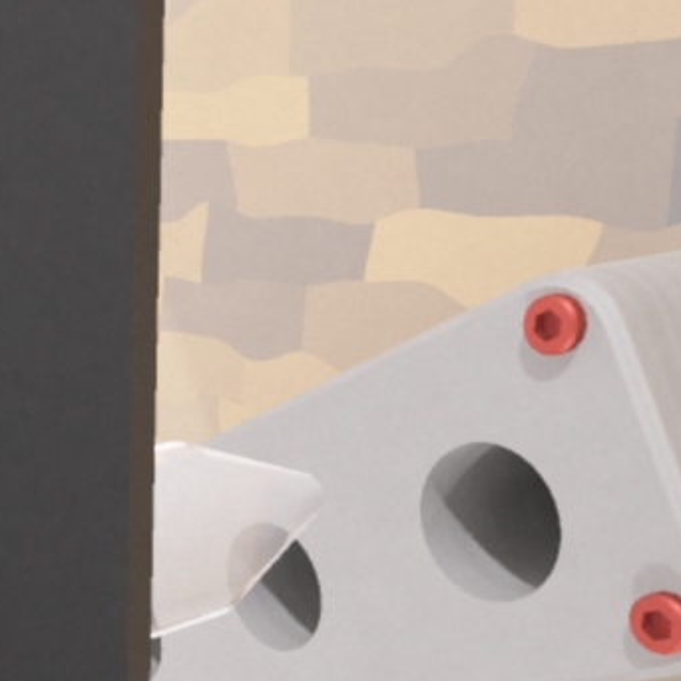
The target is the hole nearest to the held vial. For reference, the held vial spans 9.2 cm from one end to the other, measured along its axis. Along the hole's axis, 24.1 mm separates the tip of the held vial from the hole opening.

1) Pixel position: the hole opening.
[486, 522]

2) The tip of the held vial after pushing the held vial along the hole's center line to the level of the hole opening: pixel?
[471, 452]

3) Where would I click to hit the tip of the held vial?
[307, 494]

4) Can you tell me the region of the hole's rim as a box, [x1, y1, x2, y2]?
[420, 442, 561, 602]

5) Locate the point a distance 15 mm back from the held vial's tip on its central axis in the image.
[190, 529]

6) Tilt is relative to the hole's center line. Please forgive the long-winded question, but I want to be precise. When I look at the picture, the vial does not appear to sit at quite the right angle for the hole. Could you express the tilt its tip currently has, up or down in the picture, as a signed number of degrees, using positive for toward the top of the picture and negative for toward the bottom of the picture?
+2°

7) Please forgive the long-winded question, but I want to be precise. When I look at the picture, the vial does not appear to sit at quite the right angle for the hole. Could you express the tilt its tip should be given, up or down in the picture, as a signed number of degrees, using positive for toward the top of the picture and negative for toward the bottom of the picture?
-2°

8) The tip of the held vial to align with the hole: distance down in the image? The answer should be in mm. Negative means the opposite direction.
8

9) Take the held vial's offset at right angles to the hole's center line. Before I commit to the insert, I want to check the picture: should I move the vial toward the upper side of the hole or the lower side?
Move it toward the lower side in the picture.

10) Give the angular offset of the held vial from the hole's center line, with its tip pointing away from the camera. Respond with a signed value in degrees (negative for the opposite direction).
-1
